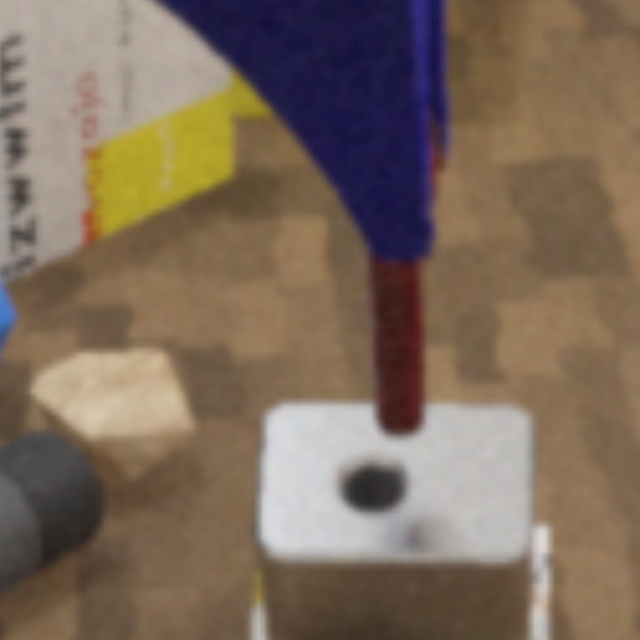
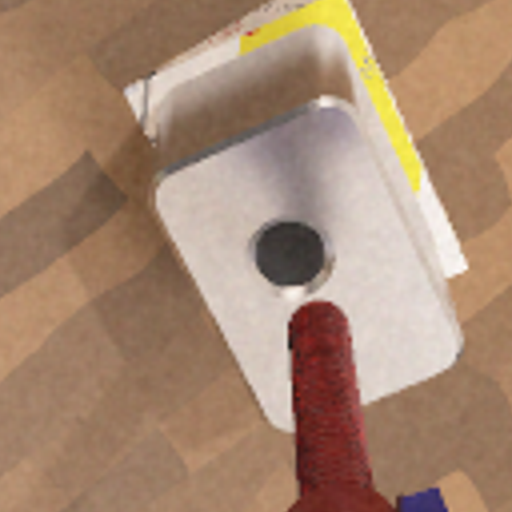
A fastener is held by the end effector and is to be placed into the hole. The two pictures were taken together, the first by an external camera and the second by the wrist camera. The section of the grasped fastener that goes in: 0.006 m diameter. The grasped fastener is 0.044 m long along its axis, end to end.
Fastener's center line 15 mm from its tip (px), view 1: [397, 337]
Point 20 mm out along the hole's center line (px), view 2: [296, 340]
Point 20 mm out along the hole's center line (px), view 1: [367, 378]
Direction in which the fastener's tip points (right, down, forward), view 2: [-0.04, -0.45, 0.89]
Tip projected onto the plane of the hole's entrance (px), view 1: [402, 477]
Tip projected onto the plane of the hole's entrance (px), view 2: [313, 282]
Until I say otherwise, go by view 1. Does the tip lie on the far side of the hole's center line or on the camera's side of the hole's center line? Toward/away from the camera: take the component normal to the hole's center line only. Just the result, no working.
Far side
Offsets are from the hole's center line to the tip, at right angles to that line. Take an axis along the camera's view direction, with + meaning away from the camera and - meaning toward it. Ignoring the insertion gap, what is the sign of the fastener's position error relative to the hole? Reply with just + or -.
+
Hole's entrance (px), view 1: [372, 483]
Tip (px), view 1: [400, 419]
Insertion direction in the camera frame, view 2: [-0.04, -0.45, 0.89]
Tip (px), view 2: [318, 327]
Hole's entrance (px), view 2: [290, 258]
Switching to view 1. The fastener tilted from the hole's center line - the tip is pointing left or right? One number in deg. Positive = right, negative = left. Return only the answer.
0
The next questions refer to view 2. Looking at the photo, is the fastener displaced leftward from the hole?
No
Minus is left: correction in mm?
-2.1 mm
